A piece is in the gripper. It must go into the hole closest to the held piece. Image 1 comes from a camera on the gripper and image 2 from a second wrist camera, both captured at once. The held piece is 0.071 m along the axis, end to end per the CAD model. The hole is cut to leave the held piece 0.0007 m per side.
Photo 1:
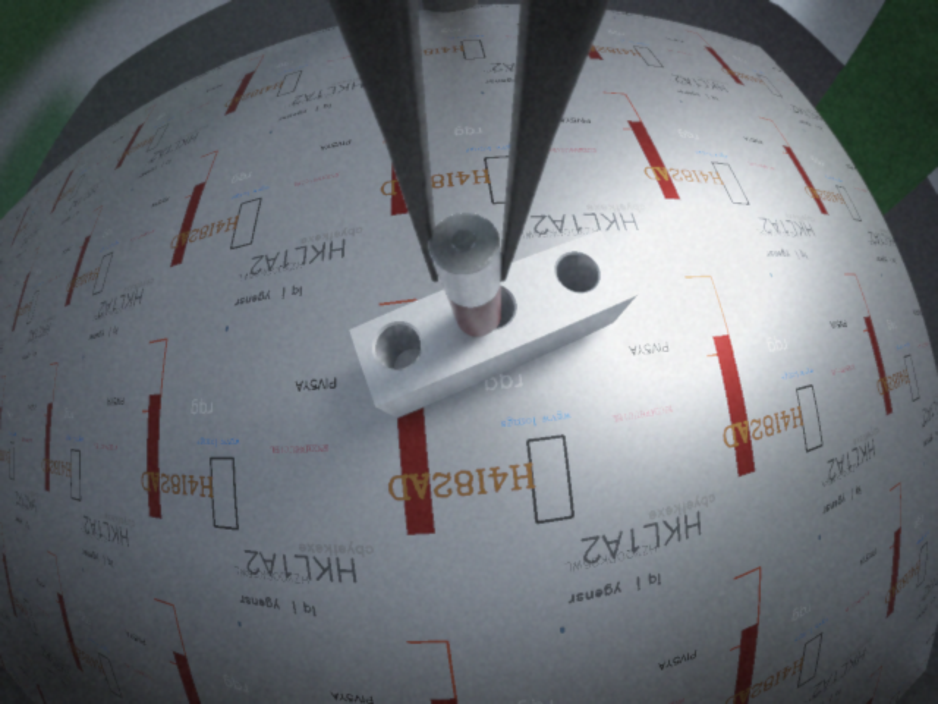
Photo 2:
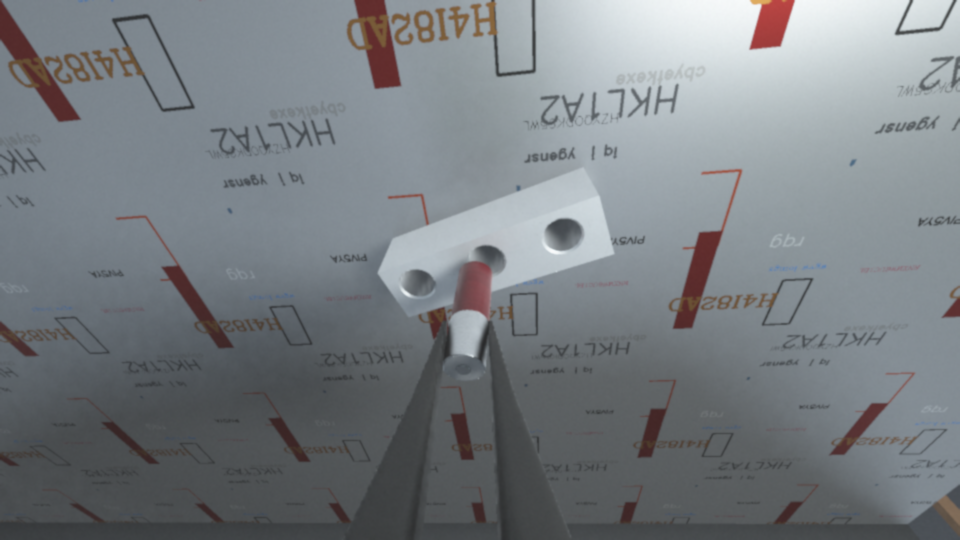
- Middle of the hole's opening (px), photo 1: (491, 306)
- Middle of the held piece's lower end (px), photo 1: (478, 315)
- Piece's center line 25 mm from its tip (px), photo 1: (474, 296)
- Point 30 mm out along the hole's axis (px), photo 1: (492, 277)
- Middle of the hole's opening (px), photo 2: (486, 261)
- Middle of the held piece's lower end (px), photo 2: (475, 273)
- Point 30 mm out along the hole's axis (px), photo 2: (485, 292)
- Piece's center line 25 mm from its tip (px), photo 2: (472, 302)
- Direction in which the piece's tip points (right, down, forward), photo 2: [0.08, -0.62, 0.78]
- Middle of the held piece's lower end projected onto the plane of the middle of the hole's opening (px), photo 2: (476, 269)
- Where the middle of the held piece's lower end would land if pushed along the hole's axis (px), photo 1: (478, 318)
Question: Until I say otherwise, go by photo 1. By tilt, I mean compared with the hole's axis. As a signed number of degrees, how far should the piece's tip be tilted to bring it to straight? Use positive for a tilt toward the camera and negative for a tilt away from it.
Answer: +4°
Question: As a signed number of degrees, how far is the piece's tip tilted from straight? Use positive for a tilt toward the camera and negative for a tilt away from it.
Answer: -4°
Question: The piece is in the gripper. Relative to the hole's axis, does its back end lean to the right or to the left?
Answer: Left
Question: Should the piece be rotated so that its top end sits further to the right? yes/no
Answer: yes
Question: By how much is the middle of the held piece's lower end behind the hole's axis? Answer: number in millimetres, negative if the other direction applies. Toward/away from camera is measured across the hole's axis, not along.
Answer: -6.4
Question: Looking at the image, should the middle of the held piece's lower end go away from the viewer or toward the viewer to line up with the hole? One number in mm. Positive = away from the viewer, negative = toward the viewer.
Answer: 6.4
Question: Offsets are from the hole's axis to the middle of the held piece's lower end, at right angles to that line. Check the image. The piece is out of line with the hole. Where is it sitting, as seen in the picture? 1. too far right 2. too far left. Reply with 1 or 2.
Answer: 2
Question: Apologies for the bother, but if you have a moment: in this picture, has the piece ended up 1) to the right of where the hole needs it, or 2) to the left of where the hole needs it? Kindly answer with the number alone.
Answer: 2
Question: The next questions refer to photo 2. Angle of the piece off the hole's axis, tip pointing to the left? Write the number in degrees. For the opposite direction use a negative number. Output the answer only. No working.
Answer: -2
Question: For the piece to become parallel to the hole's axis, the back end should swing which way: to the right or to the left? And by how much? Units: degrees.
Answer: Right, 2°
